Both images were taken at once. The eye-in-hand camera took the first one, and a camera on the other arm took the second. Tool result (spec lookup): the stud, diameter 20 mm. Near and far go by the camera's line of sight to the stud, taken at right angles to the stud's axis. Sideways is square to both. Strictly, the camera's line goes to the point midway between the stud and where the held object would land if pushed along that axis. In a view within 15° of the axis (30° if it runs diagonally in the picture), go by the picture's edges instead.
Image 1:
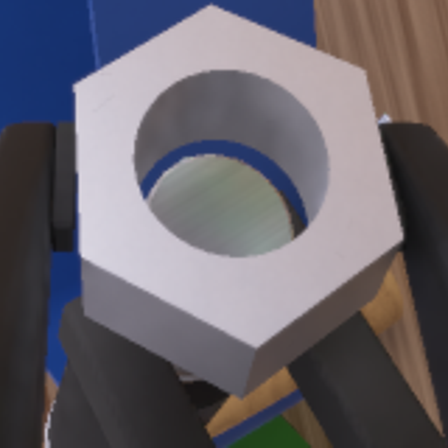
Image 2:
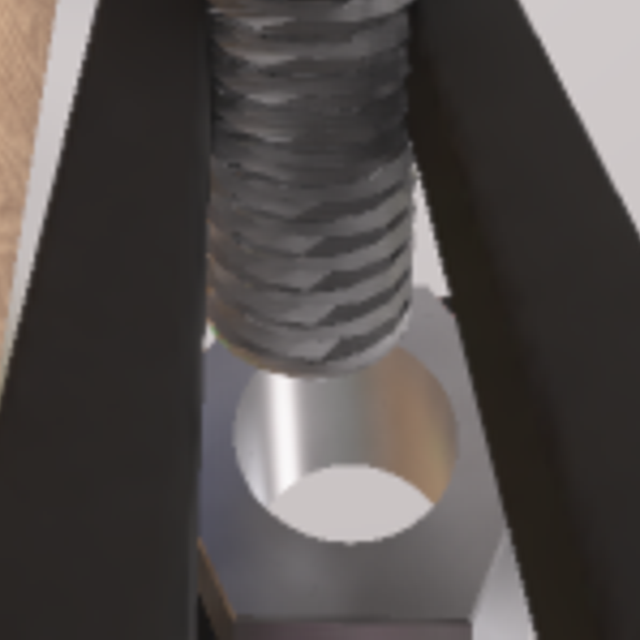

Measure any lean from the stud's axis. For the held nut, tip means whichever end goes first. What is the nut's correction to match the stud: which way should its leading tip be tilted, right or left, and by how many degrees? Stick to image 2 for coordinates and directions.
Right, 4 degrees
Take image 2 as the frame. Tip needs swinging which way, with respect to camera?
Away from the camera.
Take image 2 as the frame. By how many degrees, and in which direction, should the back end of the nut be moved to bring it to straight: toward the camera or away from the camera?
6°, toward the camera
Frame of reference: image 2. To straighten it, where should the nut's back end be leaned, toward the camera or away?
It should be leaned toward the camera.
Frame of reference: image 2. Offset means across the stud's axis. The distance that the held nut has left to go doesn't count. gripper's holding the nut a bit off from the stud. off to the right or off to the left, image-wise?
to the right
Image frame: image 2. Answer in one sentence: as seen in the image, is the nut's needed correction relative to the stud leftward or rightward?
Its needed correction is leftward.
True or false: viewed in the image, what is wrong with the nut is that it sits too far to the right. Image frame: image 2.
True
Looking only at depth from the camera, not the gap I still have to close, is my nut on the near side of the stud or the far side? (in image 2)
It's on the near side.
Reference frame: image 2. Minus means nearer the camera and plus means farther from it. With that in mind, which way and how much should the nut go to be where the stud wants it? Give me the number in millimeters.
+2 mm
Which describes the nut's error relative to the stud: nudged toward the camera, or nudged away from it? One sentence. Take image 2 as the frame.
It's nudged toward the camera.
